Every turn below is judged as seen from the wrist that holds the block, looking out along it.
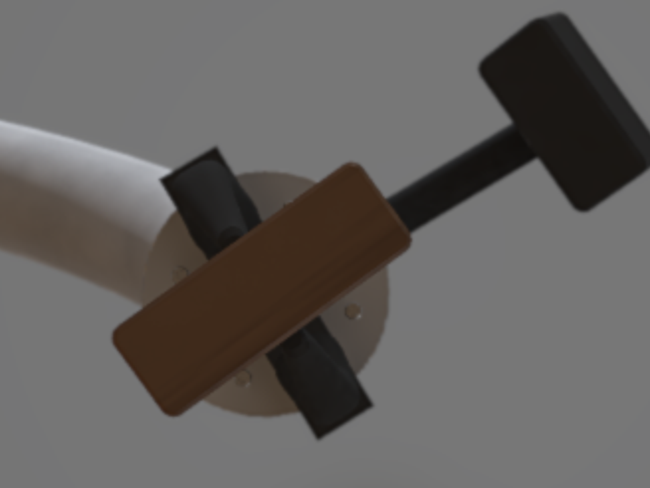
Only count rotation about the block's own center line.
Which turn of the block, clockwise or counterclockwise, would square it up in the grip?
Counterclockwise
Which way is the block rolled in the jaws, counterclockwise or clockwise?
Clockwise
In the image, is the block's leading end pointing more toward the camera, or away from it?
Toward
